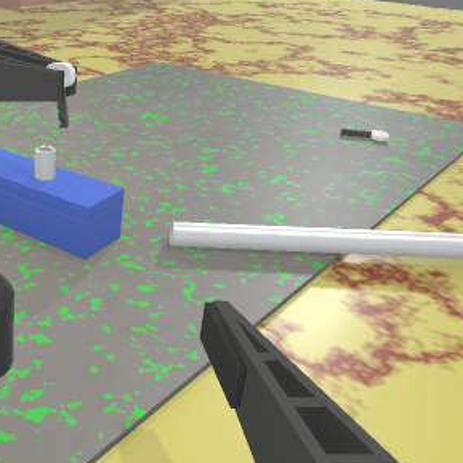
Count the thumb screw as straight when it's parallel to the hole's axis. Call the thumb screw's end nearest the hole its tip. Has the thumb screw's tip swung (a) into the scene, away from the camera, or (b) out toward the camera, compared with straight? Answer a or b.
b
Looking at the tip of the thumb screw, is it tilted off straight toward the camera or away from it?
Toward
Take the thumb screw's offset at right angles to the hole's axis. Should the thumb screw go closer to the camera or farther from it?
Farther
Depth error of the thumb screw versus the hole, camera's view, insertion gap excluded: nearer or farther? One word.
nearer
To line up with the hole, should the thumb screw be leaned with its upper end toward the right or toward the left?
Its upper end should be leaned toward the right.
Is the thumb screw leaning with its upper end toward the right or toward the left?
Its upper end is leaning toward the left.
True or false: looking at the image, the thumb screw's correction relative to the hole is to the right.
False
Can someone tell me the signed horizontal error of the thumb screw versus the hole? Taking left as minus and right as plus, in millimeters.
+6.6 mm
